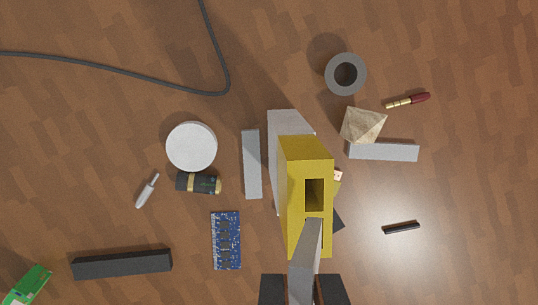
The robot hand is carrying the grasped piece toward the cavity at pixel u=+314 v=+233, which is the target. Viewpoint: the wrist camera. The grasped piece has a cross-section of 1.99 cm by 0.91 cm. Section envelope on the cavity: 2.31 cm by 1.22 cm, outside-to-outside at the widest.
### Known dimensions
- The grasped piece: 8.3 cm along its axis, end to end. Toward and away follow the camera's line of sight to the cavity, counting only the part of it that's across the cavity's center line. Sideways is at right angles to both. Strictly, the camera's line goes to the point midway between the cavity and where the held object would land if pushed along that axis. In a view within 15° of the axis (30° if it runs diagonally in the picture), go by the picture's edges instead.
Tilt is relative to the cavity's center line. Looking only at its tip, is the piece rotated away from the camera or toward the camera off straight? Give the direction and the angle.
Away from the camera, 18°

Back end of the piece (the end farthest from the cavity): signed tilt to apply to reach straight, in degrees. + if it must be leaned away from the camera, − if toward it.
18°

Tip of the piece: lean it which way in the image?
Left

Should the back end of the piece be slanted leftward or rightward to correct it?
It should be slanted rightward.

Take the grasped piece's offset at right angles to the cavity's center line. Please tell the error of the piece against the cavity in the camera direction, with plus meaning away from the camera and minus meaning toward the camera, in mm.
-13.0 mm
